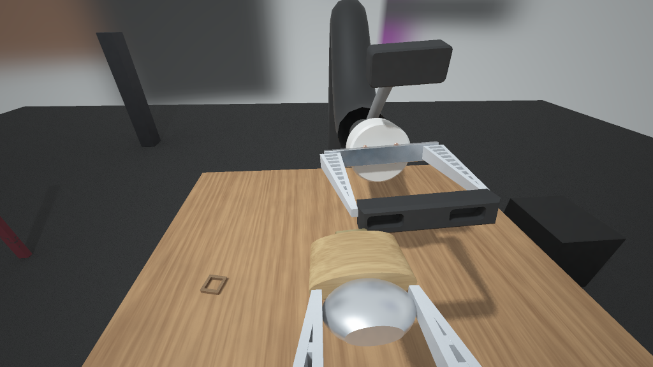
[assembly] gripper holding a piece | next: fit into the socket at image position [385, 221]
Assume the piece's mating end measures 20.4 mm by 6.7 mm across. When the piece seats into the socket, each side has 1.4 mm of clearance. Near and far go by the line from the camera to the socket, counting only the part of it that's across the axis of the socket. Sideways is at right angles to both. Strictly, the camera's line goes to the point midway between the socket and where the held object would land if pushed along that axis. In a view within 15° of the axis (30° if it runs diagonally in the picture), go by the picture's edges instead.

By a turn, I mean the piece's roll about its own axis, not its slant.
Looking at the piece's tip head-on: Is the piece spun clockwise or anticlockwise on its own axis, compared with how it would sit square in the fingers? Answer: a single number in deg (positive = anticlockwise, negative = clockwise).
-4
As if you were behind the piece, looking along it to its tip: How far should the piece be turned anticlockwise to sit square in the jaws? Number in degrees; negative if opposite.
-4
